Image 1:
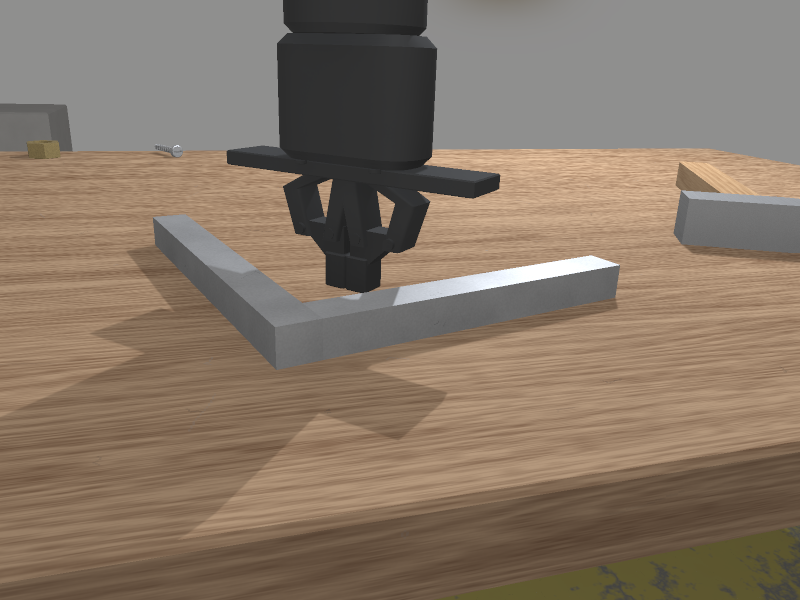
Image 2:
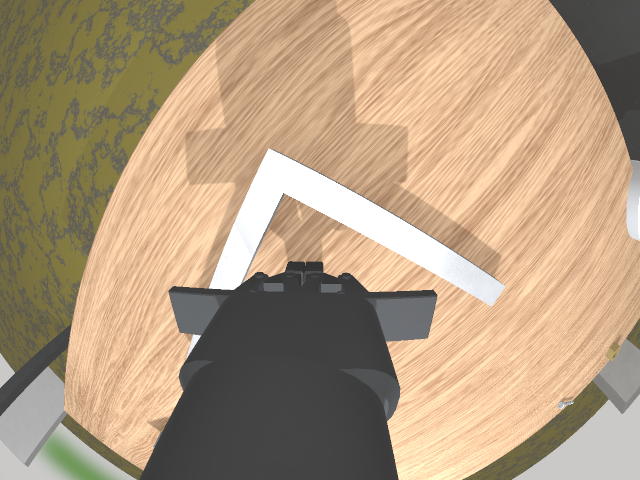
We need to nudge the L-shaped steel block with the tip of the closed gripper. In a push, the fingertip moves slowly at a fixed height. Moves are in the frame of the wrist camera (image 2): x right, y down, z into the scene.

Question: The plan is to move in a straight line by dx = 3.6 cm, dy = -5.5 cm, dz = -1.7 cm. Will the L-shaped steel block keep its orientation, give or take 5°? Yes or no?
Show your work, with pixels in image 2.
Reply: The push goes from (305, 271) to (372, 168).
In image 2, it goes mostly up.
The center of mass is at (316, 262).
The push's line passes through the center of mass.
Pushing up, through the center of mass, slides it with almost no turn.
Answer: Yes
